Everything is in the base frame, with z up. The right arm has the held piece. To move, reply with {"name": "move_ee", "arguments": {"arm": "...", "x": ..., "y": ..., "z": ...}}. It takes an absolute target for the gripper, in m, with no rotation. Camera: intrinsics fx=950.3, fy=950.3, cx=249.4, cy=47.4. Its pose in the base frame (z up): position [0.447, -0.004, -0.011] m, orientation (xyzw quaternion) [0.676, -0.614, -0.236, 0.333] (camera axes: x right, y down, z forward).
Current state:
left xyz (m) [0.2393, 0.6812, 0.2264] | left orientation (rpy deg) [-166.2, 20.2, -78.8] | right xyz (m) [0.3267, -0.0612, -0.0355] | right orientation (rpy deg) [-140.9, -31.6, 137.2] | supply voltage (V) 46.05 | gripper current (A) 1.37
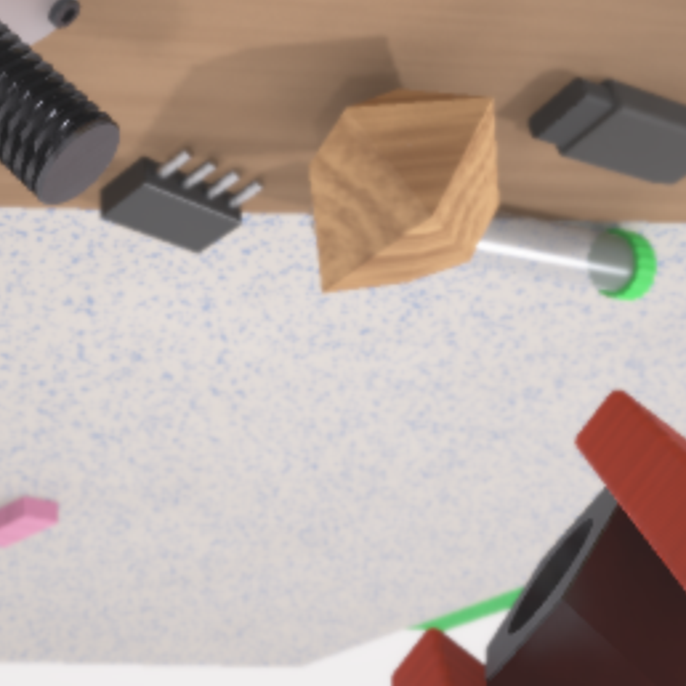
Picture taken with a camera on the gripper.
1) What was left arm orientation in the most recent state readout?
[-166.2, 20.2, -78.8]
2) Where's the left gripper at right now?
[0.2393, 0.6812, 0.2264]
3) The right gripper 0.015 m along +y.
{"name": "move_ee", "arguments": {"arm": "right", "x": 0.3267, "y": -0.0462, "z": -0.0355}}
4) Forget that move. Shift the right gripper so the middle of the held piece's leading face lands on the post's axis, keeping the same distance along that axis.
{"name": "move_ee", "arguments": {"arm": "right", "x": 0.3315, "y": -0.0580, "z": -0.0326}}
